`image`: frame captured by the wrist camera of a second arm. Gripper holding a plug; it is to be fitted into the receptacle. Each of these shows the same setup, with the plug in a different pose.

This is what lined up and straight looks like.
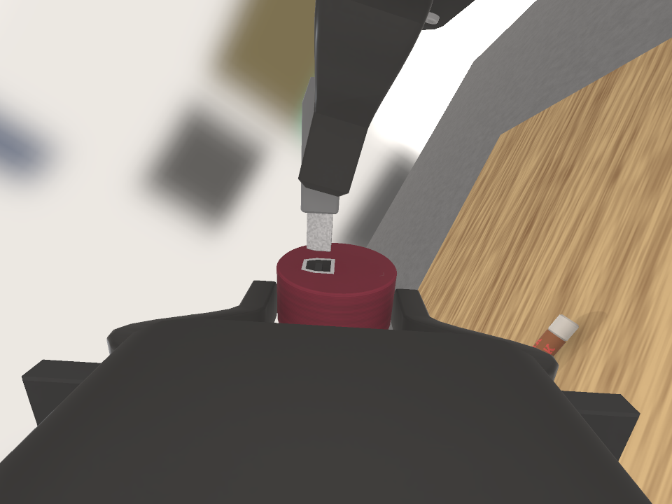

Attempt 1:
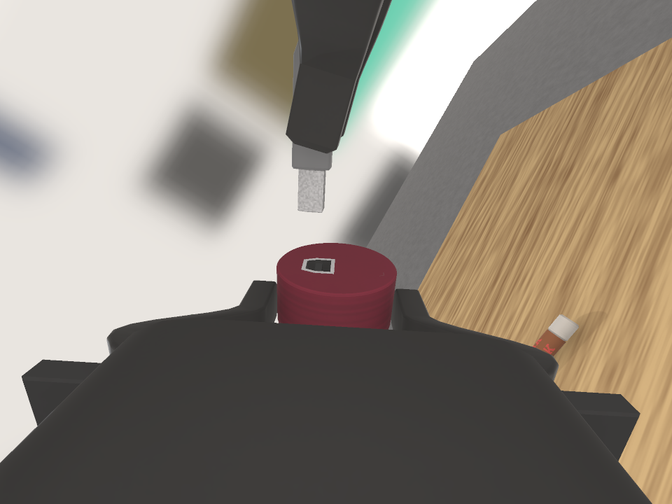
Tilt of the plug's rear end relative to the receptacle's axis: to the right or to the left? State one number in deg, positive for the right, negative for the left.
0

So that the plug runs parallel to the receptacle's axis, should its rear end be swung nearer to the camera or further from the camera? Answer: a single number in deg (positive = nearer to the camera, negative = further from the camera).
6

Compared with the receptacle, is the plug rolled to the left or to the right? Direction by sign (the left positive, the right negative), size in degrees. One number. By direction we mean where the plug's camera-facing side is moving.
1

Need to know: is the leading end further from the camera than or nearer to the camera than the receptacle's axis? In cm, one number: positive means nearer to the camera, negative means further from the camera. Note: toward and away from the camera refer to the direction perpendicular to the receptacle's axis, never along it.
-0.15

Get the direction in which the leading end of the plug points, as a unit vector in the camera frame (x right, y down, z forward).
[-0.05, 0.96, 0.29]
